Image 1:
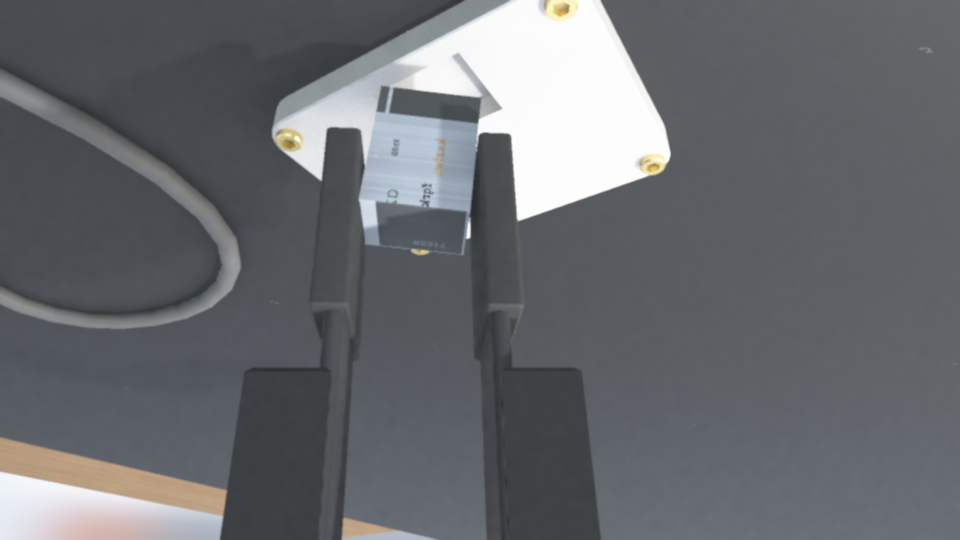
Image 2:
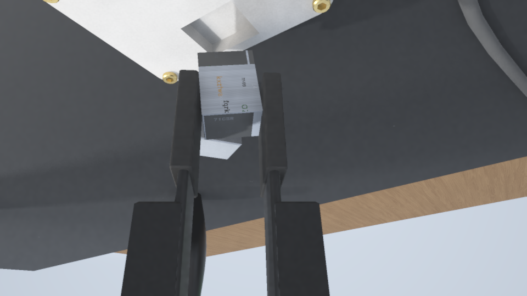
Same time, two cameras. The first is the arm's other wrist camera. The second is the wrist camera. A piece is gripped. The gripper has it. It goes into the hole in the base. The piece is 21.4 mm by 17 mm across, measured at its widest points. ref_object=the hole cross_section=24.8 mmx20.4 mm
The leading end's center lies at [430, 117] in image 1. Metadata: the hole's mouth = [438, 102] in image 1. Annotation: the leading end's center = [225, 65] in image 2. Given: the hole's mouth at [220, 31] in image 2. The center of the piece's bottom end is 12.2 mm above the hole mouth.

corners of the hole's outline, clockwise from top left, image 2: [180, 28], [230, 0], [259, 33], [212, 56]
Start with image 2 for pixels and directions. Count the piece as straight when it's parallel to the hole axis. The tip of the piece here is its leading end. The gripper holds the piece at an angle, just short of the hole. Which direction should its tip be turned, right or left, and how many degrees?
Right, 4 degrees
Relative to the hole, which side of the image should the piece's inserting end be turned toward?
Right
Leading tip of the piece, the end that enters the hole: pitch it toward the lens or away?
Toward the lens
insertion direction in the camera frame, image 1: [0.00, -0.85, 0.52]
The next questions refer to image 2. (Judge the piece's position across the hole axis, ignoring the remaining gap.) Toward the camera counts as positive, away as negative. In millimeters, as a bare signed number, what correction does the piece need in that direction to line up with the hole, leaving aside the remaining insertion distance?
7.0
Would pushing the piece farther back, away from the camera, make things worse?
Yes
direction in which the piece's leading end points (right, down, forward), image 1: [0.08, -0.88, 0.47]
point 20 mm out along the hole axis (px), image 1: [435, 165]
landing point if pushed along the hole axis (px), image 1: [432, 79]
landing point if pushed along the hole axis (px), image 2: [224, 43]
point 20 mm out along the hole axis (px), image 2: [221, 70]
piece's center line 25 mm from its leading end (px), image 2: [231, 115]
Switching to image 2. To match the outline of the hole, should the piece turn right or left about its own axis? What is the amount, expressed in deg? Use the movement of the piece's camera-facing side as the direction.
left, 36°
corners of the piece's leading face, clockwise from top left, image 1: [381, 84], [481, 96], [475, 147], [384, 136]
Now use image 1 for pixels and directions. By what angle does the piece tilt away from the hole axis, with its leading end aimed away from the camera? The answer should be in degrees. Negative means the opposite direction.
-4
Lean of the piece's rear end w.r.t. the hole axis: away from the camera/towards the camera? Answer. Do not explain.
away
